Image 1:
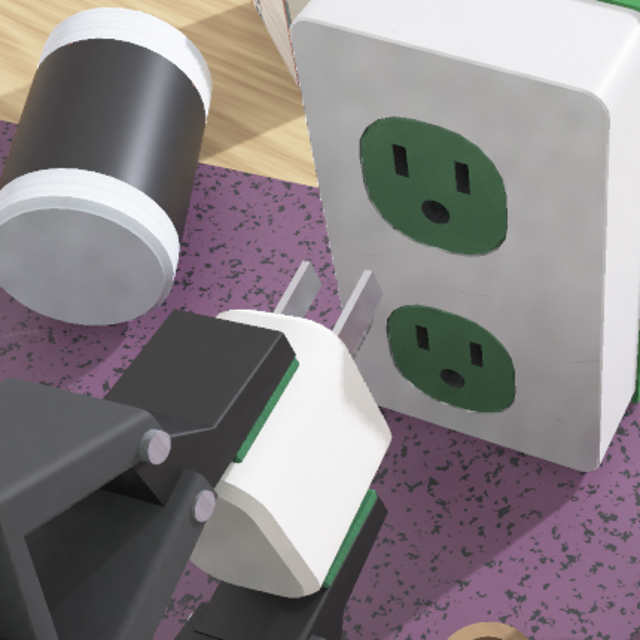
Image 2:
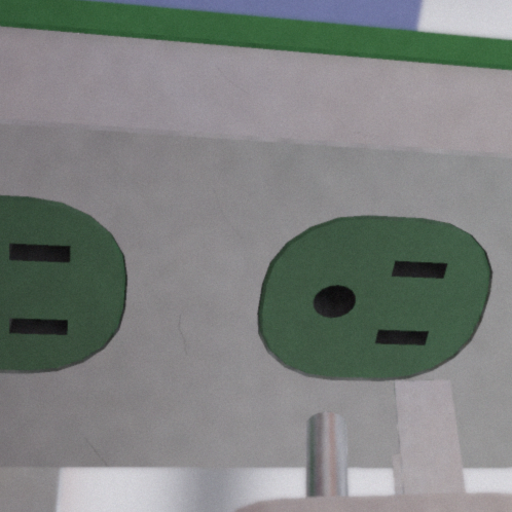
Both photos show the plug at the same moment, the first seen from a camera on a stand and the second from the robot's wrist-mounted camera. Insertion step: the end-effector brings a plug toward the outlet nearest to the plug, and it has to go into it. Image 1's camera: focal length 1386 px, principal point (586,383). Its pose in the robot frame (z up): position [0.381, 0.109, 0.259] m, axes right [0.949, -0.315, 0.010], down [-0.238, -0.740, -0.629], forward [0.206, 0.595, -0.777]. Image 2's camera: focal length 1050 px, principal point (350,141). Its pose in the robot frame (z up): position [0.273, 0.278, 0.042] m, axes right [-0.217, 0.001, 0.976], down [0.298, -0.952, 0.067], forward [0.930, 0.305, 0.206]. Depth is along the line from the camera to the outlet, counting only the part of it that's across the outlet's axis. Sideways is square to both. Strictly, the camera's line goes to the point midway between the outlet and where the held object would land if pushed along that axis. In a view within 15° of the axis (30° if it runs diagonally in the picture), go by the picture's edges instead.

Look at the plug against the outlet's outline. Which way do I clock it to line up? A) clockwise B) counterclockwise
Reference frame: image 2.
A

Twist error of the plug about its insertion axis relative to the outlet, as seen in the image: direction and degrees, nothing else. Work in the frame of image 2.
counterclockwise 10.0°

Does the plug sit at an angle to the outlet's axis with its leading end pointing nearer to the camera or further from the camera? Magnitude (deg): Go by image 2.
Nearer, 0.6°
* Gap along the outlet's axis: 26 mm
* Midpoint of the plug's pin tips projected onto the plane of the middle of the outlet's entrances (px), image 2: (346,278)

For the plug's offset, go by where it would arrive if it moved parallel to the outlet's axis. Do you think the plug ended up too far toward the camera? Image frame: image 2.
Yes
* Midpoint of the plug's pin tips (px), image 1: (353,294)
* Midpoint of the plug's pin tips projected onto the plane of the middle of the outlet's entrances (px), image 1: (414,202)

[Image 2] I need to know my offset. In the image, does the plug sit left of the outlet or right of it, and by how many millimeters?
Left of it, 3 mm

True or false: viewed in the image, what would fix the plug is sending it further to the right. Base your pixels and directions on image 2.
True
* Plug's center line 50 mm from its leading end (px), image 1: (228,526)
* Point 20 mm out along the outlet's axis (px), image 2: (400,410)
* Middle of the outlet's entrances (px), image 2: (375,303)
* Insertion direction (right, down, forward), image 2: [-0.14, -0.54, 0.83]

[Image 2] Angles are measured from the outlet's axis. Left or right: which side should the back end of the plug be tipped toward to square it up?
Right
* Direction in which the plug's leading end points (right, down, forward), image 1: [0.32, -0.79, 0.52]
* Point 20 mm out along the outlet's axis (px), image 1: (386,260)
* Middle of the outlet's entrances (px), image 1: (433,189)
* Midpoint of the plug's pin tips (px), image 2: (376,420)
